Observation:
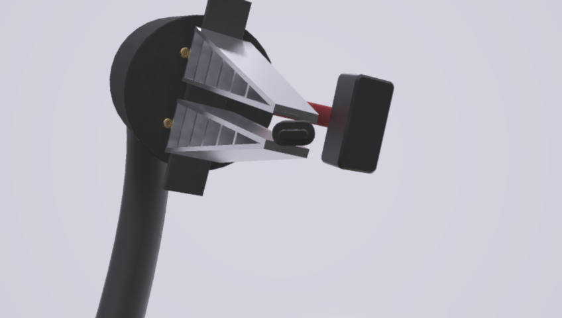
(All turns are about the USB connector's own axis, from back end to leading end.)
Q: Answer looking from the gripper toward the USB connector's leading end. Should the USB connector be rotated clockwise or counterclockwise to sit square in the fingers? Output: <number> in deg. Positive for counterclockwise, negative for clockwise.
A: 16

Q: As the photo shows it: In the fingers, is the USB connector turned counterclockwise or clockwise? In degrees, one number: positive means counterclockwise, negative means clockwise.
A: 16

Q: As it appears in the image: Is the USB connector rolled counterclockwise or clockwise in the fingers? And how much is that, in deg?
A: counterclockwise, 16°
